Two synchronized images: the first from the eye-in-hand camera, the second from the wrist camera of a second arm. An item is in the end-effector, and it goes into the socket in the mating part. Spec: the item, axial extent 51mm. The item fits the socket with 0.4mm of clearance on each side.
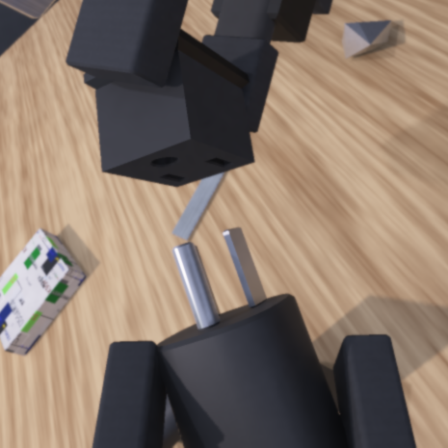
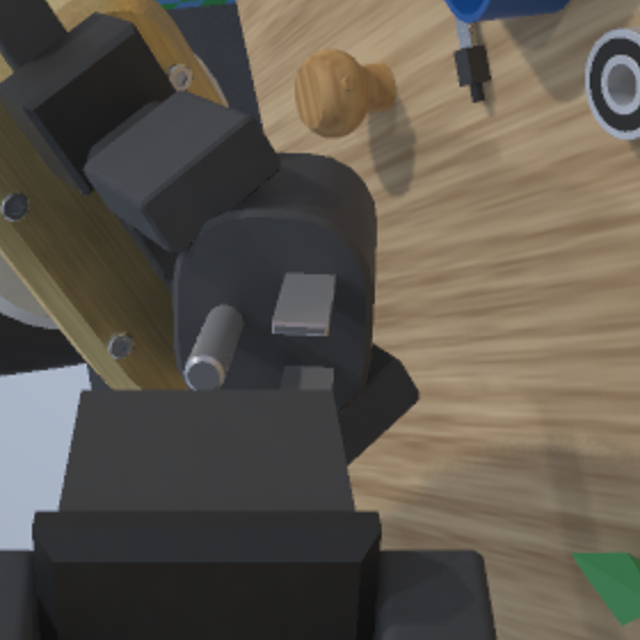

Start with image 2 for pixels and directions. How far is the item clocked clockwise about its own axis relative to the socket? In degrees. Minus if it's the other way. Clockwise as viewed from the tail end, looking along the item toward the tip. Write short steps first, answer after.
Across its tip, its midline runs from (183, 375) to (325, 383)
Matched to the socket, that would run from (183, 373) to (325, 385)
So it's rolled about 1° clockwise
=> 1
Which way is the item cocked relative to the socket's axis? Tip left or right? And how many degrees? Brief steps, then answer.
Tip at (254, 379)
50 mm back along its center line: (293, 245)
If it were straight, that would be at (241, 206)
The difference has a component of 50.8 px right
At about 6.35 px/mm, that's 50.8 / 6.35 = 8.0 mm
Its tail end leans asin(8.0 / 50) = 9° that way, so its tip points left
=> Left, 9°
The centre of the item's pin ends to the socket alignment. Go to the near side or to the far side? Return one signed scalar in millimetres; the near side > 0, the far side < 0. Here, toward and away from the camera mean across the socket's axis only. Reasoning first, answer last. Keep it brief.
Image 2: tip at (254, 379), socket at (206, 483)
Image 1: tip at (196, 241), socket at (182, 166)
Let g be the gap along the axis, d the offset away from image 2's camera, and s the offset to the right in image 2
s ≈ 5.5 mm
In image 2 it looks 11.5 mm out along the axis: 0.61 g - 0.79 d + 0.03 s = 11.5
In image 1 it looks 16.4 mm out along the axis: 0.96 g - 0.16 d + 0.25 s = 16.4
Solving: g = 15.2 mm, d = -2.6 mm
=> -2.6
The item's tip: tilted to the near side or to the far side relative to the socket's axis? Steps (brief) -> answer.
Tip at (254, 379)
50 mm back along its center line: (293, 245)
If it were straight, that would be at (241, 206)
The difference has a component of 38.4 px to the far side
At about 5.78 px/mm, that's 38.4 / 5.78 = 6.6 mm
Its tail end leans asin(6.6 / 50) = 8° that way, so its tip points to the near side
=> Near side
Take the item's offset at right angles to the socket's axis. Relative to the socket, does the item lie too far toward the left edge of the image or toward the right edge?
It lies too far toward the right edge.
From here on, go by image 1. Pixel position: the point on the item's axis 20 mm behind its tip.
(228, 331)
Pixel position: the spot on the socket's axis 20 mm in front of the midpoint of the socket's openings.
(195, 260)
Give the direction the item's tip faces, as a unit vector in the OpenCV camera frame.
[-0.35, -0.92, 0.18]
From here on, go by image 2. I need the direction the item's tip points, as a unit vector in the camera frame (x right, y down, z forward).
[-0.16, 0.25, -0.95]
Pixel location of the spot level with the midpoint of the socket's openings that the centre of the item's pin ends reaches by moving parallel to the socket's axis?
(260, 461)
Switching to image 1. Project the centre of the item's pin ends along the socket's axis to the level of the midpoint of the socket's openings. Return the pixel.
(187, 174)
